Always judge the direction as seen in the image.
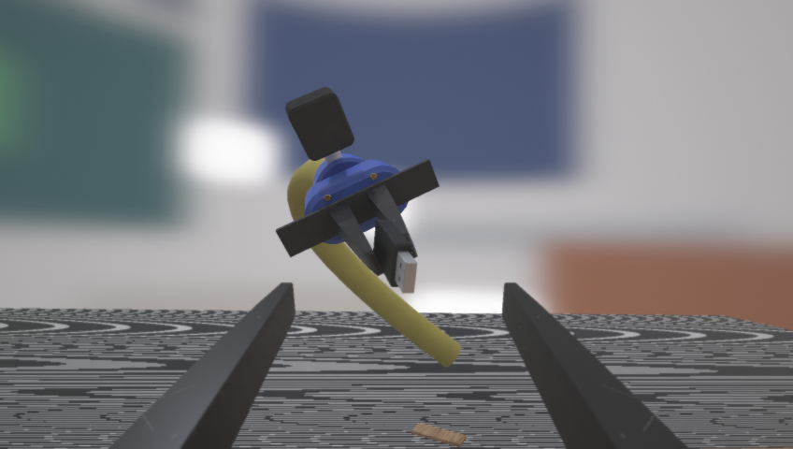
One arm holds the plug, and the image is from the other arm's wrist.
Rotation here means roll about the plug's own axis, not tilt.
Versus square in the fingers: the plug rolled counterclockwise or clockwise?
clockwise
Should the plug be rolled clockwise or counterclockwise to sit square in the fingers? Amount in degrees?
28° counterclockwise
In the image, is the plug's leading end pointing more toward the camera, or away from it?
toward
